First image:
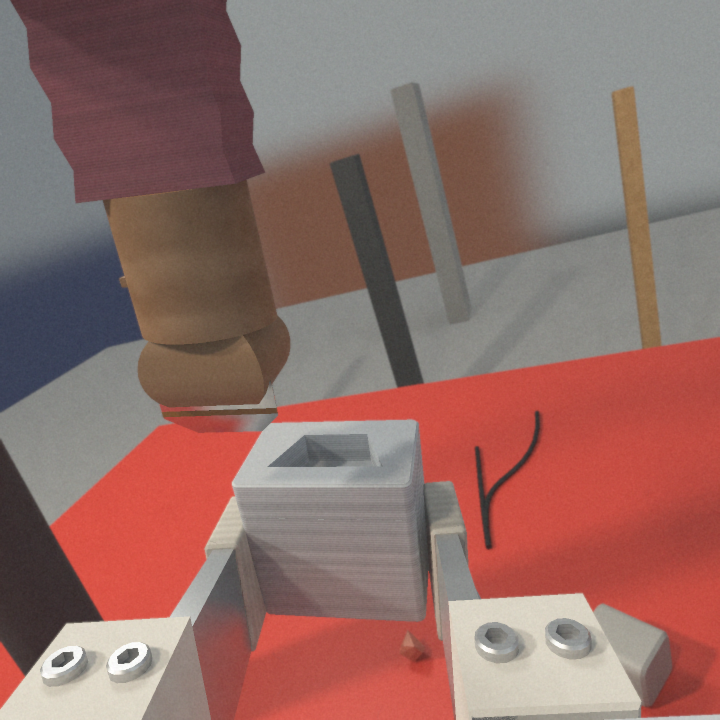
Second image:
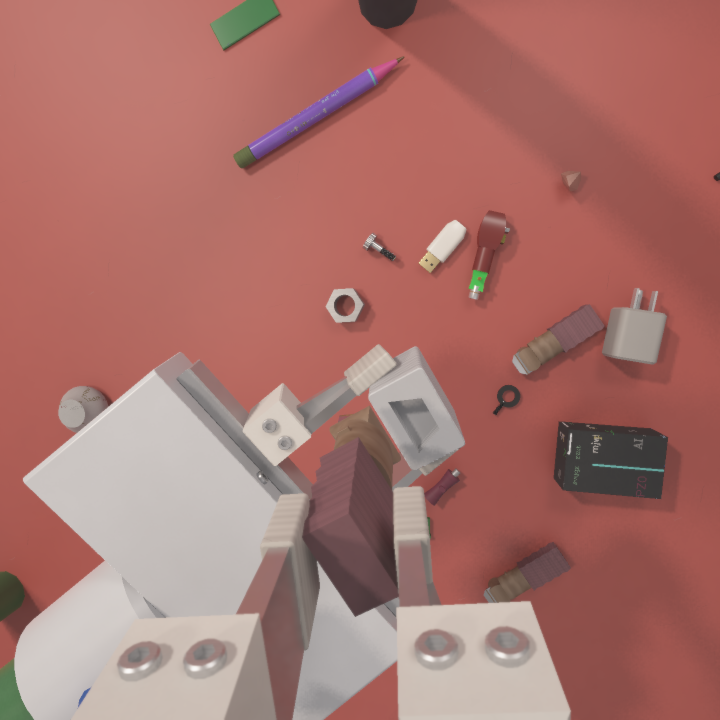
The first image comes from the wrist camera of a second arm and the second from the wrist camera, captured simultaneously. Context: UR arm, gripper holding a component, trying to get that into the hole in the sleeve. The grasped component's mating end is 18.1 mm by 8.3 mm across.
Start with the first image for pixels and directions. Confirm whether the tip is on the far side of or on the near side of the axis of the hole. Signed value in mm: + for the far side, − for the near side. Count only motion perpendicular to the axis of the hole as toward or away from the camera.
-8

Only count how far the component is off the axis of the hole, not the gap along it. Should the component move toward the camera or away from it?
away

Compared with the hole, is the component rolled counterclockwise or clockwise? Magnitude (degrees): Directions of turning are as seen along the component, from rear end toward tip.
0 degrees

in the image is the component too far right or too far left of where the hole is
too far left

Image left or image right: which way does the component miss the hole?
Image left
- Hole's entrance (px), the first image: [329, 449]
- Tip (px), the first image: [235, 423]
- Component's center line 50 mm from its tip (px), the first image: [142, 63]
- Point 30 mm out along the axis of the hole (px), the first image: [302, 294]
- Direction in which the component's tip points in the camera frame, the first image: [0.13, 0.90, 0.41]
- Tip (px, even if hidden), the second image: [367, 428]
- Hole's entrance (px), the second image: [417, 420]
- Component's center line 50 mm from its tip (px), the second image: [357, 512]
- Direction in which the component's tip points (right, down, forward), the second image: [0.05, -0.25, 0.97]
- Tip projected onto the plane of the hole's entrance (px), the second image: [368, 413]
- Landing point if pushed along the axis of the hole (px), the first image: [253, 494]

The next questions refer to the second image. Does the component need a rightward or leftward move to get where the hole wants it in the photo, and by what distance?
Rightward, 16 mm

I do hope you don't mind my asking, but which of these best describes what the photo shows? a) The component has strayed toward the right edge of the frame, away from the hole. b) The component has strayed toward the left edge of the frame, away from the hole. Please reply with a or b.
b
